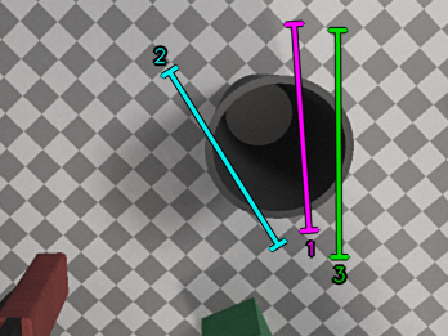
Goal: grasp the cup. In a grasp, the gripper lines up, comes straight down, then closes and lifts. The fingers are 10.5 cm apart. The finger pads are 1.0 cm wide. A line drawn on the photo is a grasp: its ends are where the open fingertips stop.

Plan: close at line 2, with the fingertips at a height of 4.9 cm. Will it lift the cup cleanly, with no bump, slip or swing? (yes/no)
no
